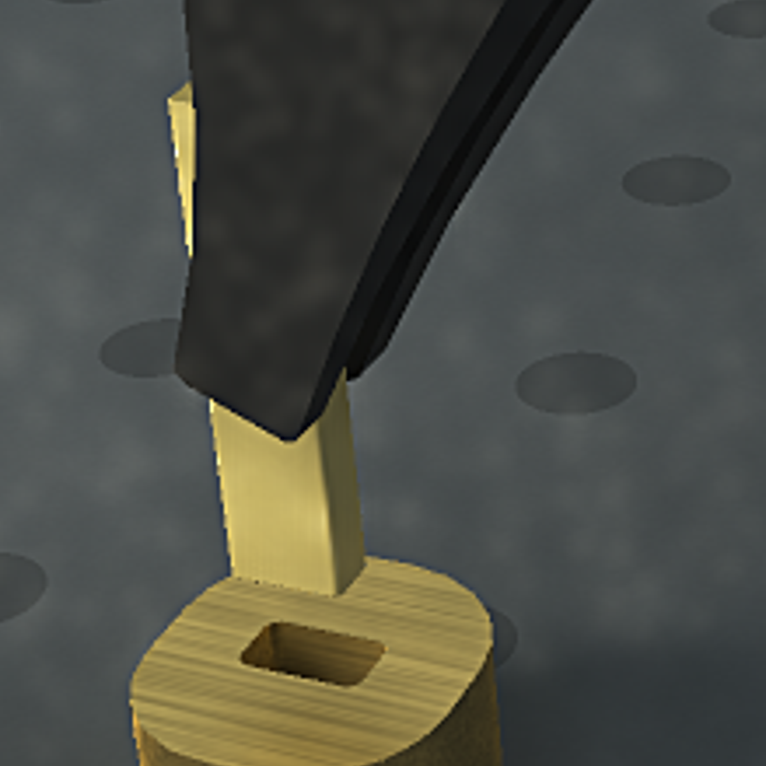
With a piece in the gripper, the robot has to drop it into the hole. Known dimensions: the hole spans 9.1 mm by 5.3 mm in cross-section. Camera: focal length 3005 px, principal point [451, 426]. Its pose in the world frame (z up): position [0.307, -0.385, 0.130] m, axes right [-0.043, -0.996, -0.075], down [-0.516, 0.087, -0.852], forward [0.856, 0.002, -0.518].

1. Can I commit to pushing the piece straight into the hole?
Yes. It's lined up and straight, so guide it straight in.

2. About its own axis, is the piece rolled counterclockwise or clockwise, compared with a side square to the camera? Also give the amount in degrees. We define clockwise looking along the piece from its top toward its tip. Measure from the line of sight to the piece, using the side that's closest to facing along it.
Clockwise, 31 degrees

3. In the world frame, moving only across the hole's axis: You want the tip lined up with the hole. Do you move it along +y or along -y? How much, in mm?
0 mm

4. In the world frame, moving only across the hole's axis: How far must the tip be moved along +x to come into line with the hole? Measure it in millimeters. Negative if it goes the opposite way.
0

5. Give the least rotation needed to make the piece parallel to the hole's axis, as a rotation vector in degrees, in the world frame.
[0, 0, 0]

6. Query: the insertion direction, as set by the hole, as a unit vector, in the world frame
[0.00, 0.00, -1.00]
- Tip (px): [299, 570]
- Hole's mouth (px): [312, 653]
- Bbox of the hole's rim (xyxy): [233, 619, 391, 689]
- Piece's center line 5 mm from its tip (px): [291, 506]
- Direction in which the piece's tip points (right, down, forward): [0.07, 0.85, 0.52]

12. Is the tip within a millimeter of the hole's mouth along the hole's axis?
No
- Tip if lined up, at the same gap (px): [302, 571]
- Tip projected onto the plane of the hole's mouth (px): [309, 653]
